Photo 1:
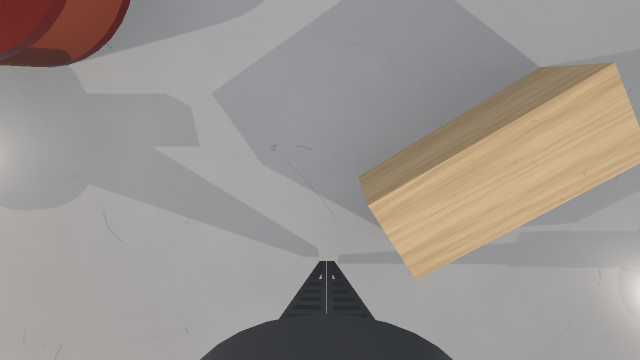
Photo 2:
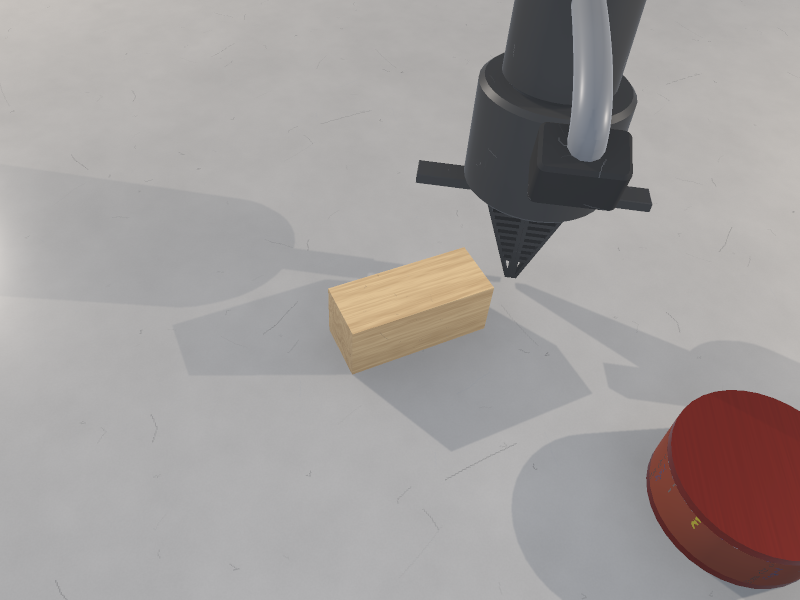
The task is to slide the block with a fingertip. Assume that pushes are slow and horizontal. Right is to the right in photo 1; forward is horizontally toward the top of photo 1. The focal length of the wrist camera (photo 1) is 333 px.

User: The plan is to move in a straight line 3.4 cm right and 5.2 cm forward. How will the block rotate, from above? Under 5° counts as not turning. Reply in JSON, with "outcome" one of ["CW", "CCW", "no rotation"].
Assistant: {"outcome": "CW"}
